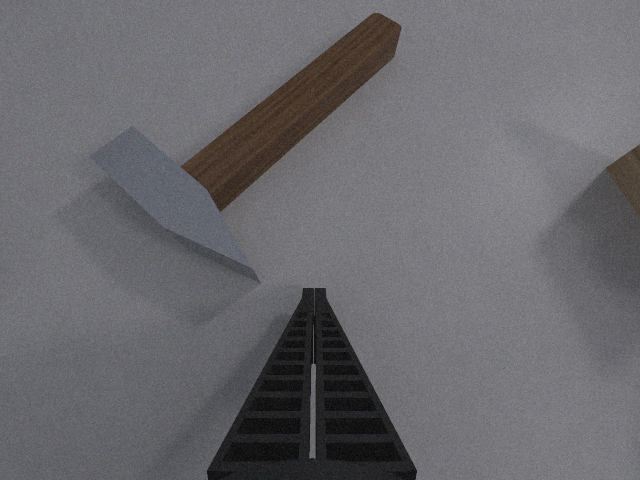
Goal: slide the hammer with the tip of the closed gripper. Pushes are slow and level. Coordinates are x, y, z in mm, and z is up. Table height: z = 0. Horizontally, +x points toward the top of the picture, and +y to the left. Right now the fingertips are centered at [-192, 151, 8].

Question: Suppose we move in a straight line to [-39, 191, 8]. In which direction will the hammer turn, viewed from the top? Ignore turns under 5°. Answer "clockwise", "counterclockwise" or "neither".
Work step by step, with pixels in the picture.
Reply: The push goes from [314, 301] to [257, 77].
In the picture, it goes mostly up.
The center of mass is at [188, 189]. Projected to the push's height, it's at [191, 194].
The push's line passes right of the center of mass.
Pushing up, right of the center of mass, turns it counterclockwise.
Answer: counterclockwise

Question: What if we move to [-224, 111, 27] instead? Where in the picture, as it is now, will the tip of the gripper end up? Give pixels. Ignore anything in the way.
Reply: [408, 368]

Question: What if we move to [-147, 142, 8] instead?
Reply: [331, 222]

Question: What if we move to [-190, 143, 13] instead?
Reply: [331, 296]

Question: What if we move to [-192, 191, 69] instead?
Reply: [194, 264]

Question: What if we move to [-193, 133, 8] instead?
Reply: [349, 303]
